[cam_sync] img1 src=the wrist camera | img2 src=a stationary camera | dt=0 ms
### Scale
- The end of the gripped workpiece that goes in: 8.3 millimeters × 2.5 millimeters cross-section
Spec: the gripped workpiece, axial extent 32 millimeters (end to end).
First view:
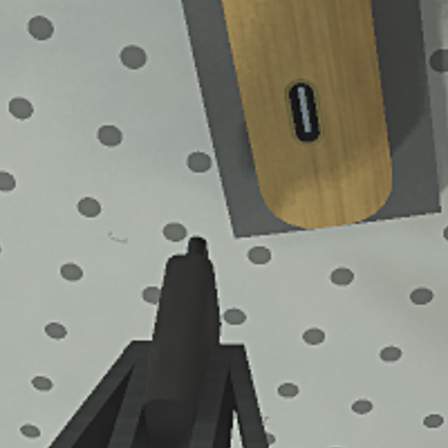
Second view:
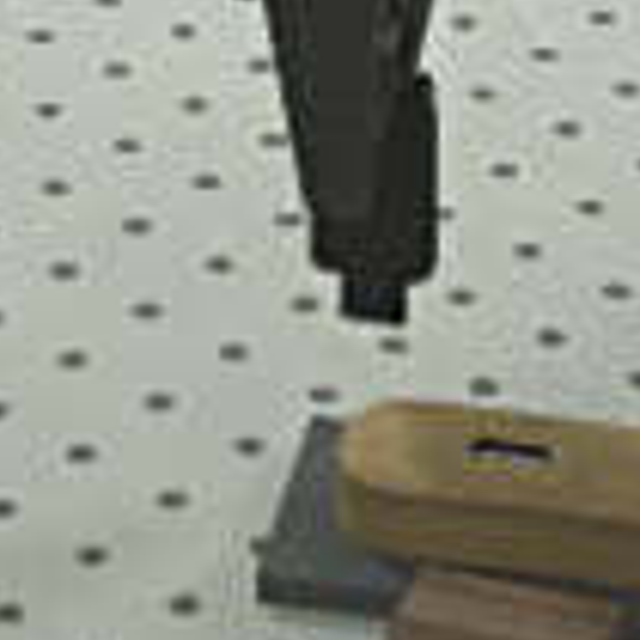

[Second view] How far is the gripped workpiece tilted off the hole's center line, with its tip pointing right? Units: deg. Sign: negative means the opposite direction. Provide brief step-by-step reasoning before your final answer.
Tip at (372, 319)
10 mm back along its center line: (373, 243)
If it were straight, that would be at (375, 246)
The difference has a component of 2.0 px left
At about 8.85 px/mm, that's 2.0 / 8.85 = 0.2 mm
Its tail end leans asin(0.2 / 10) = 1° that way, so its tip points right
=> 1

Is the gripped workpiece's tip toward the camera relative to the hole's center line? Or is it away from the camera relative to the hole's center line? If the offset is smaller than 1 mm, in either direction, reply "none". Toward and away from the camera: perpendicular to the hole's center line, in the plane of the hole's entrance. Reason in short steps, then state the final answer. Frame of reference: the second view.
The second view: tip at (372, 319), hole at (509, 450)
The first view: tip at (200, 258), hole at (304, 113)
Let g be the gap along the axis, d the offset away from the second view's camera, and s the offset to the right in the second view
s ≈ -16.0 mm
In the second view it looks 14.0 mm out along the axis: 0.81 g + 0.58 d + 0.01 s = 14.0
In the first view it looks -14.7 mm across the axis (right is positive): -0.96 d - 0.27 s = -14.7
Solving: g = 3.3 mm, d = 19.8 mm
=> away

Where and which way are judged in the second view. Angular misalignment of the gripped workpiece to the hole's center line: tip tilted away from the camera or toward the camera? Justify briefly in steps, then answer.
Tip at (372, 319)
10 mm back along its center line: (373, 243)
If it were straight, that would be at (375, 246)
The difference has a component of 2.2 px away from the camera
At about 4.81 px/mm, that's 2.2 / 4.81 = 0.5 mm
Its tail end leans asin(0.5 / 10) = 3° that way, so its tip points toward the camera
=> toward

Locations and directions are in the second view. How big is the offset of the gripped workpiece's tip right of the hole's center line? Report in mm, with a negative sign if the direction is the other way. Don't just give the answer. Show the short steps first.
Tip at (372, 319), hole at (509, 450)
Gap along the axis ≈ 3.3 mm
Pushed straight in, it lands at (372, 343)
Its miss has a component of 142.5 px left
Scale that way ≈ 8.88 px/mm
Offset = 142.5 / 8.88 = 16.0 mm
=> -16.0

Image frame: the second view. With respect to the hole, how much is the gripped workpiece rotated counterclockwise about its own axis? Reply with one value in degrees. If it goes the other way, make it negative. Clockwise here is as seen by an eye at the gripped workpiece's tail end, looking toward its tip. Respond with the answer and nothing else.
-6

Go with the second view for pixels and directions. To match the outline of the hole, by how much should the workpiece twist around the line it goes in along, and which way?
Anticlockwise, 6°.
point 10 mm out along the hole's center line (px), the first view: (305, 155)
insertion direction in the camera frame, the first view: [-0.08, -0.44, 0.90]
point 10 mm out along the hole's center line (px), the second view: (514, 376)
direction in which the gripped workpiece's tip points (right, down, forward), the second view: [-0.02, 0.88, 0.48]
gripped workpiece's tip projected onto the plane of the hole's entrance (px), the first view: (201, 243)

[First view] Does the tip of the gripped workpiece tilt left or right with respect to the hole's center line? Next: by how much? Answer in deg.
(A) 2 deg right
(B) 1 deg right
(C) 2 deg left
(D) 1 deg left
A
